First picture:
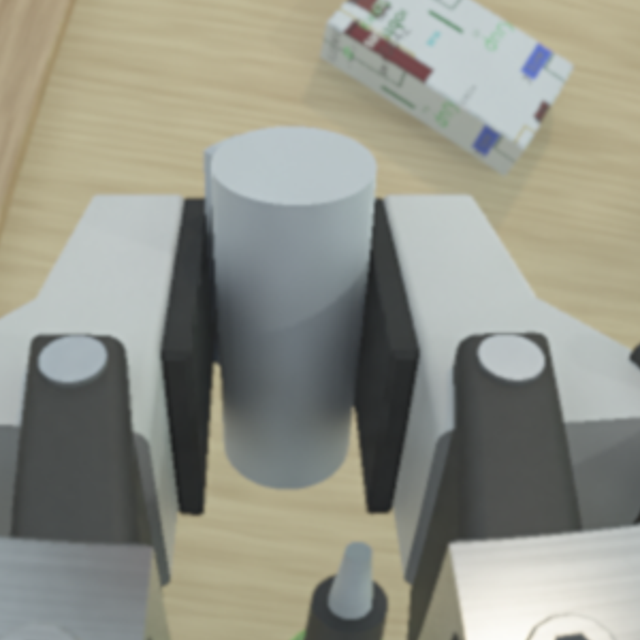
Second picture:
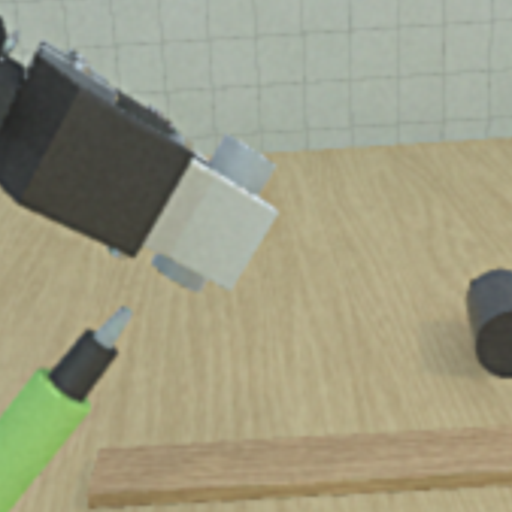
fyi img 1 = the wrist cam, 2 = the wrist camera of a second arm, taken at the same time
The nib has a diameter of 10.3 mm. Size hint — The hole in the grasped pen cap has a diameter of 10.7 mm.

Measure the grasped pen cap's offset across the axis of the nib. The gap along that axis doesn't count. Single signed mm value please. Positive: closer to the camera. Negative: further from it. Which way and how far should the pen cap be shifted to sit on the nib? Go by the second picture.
9

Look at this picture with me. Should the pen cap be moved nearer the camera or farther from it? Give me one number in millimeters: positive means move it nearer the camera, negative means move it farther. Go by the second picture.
+9 mm

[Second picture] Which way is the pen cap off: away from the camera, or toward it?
away

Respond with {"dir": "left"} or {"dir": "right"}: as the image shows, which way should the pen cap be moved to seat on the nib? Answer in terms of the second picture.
{"dir": "left"}

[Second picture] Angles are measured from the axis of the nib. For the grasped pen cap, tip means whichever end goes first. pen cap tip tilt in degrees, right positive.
7.7

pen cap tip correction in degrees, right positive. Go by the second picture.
-7.7

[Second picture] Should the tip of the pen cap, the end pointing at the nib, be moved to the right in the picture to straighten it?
No
